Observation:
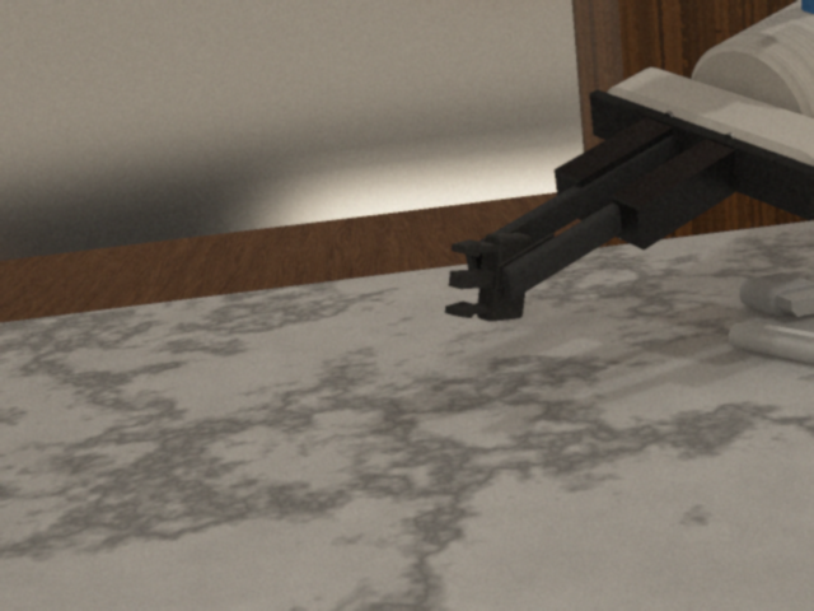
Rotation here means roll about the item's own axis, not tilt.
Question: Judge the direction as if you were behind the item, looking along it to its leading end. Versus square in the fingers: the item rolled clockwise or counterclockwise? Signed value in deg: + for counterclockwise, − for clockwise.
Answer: -11
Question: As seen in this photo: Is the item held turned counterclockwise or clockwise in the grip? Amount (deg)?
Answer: Counterclockwise, 11 degrees
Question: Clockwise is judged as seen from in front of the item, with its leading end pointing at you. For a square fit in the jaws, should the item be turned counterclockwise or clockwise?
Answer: Clockwise
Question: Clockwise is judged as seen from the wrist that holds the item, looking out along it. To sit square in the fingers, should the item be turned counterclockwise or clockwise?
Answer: Counterclockwise
